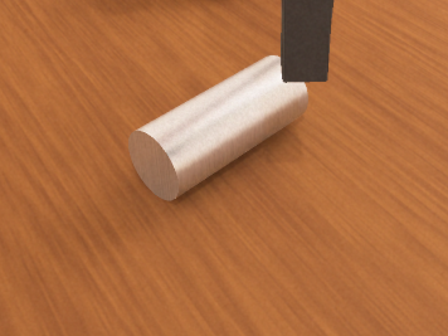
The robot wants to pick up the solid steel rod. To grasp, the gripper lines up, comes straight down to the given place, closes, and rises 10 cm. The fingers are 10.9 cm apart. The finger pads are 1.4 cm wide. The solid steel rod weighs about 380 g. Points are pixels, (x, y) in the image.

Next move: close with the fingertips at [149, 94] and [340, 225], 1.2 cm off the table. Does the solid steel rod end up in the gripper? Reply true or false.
true
